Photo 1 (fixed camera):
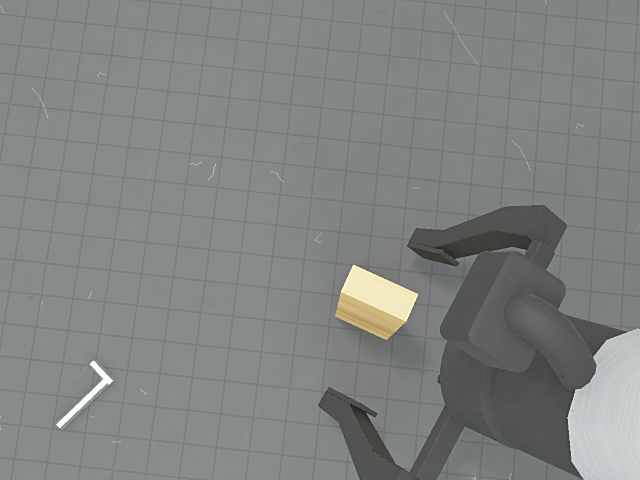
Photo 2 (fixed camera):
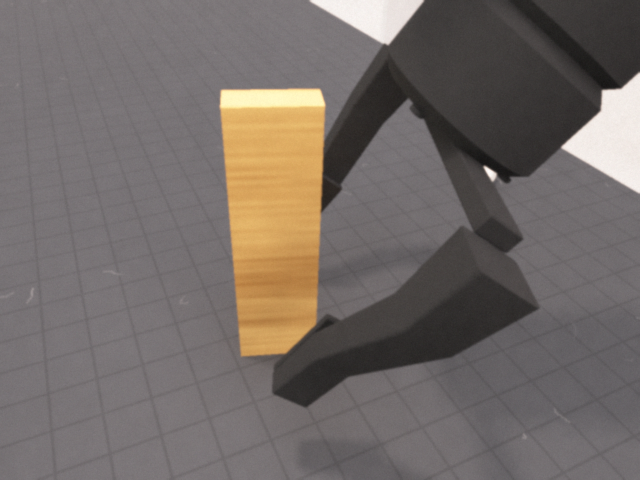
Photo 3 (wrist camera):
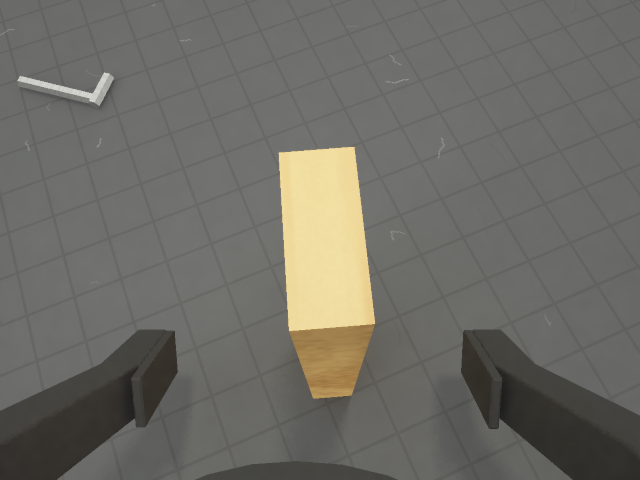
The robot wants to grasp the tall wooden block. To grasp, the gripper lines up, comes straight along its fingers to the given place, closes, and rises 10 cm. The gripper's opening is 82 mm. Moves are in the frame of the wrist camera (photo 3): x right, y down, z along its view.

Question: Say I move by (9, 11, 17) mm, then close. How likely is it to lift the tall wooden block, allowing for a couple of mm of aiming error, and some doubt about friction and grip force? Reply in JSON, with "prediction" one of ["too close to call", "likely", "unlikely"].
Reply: {"prediction": "likely"}

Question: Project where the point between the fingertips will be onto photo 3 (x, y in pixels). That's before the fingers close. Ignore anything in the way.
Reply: (347, 375)
